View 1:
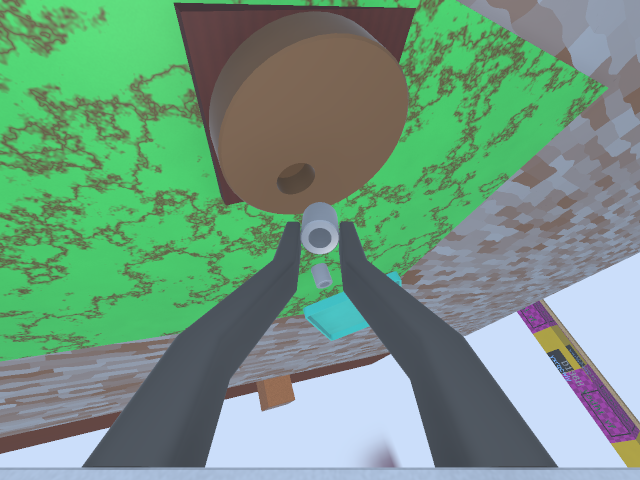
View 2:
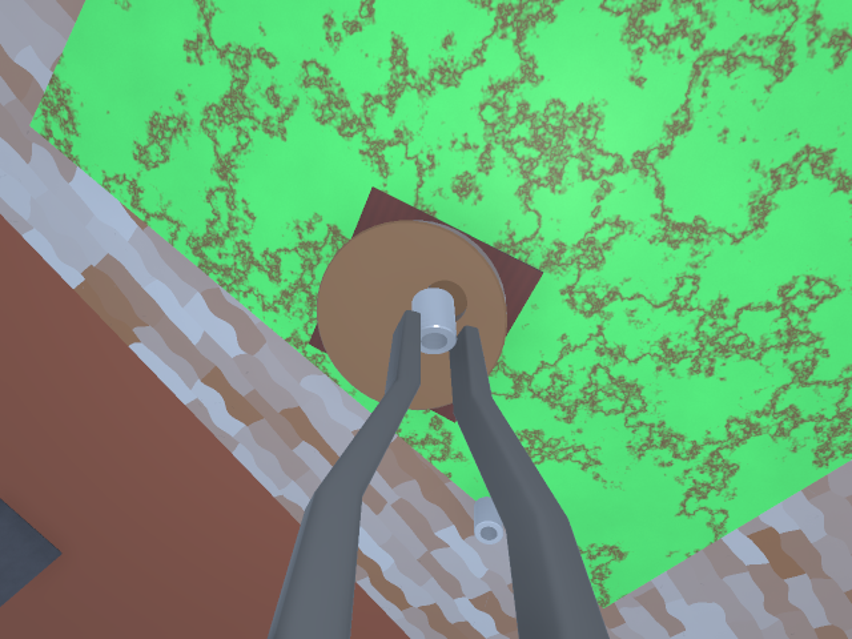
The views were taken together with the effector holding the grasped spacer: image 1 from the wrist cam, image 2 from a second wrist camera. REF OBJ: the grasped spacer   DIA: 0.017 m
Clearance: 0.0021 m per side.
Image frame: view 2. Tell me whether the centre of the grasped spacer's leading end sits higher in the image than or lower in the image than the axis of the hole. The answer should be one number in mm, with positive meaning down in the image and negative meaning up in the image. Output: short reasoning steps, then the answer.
Leading end at (432, 303), hole at (444, 302)
Gap along the axis ≈ 25.1 mm
Pushed straight in, it lands at (441, 292)
Its miss has a component of 10.3 px up in the image
Scale that way ≈ 2.09 px/mm
Offset = 10.3 / 2.09 = 4.9 mm
Answer: -4.9

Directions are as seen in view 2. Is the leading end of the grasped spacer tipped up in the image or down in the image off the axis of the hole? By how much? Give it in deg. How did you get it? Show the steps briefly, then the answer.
Leading end at (432, 303)
10 mm back along its center line: (433, 321)
If it were straight, that would be at (428, 308)
The difference has a component of 13.8 px down in the image
At about 2.51 px/mm, that's 13.8 / 2.51 = 5.5 mm
Its tail end leans asin(5.5 / 10) = 33° that way, so its leading end points up in the image
Answer: 33 degrees up

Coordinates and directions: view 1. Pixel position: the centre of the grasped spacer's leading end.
(320, 218)

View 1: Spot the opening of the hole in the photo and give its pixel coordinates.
(296, 179)

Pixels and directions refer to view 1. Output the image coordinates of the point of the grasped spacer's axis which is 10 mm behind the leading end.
(320, 227)

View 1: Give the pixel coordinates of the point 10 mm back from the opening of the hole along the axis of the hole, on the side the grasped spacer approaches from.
(303, 192)

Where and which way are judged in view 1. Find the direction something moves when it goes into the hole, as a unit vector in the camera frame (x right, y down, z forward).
[-0.38, -0.78, 0.50]

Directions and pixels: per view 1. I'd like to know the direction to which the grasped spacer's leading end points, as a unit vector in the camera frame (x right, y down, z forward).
[0.00, -0.49, 0.87]

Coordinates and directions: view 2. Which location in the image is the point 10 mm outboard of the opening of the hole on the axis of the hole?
(441, 307)

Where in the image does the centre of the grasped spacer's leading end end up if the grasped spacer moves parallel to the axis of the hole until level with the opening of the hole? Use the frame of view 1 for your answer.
(302, 183)
